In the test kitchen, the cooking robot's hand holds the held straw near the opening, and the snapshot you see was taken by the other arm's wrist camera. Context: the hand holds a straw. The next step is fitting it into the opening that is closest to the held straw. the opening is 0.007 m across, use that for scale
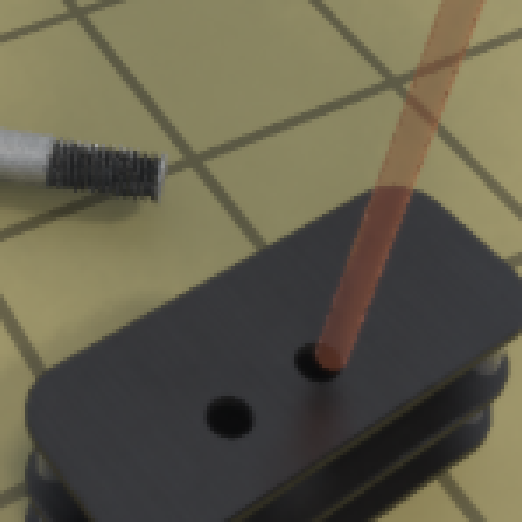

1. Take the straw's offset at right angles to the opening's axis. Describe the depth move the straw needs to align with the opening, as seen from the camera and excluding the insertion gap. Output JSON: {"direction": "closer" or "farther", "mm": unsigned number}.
{"direction": "farther", "mm": 2.1}
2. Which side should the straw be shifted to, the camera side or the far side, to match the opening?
The far side, 2.1 mm.
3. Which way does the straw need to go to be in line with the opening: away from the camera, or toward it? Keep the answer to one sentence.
It needs to go away from the camera.
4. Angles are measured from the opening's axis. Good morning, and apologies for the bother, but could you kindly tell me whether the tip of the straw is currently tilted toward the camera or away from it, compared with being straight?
Toward
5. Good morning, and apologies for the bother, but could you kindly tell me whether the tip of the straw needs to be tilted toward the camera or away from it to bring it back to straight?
Away
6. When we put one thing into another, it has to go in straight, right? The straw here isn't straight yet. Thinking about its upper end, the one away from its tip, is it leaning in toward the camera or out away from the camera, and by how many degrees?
Out away from the camera, 3 degrees.
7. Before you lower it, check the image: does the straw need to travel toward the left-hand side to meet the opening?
Yes
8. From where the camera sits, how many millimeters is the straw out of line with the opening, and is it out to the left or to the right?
1.6 mm, to the right
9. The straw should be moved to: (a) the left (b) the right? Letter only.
a
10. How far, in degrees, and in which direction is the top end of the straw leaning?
5° to the right
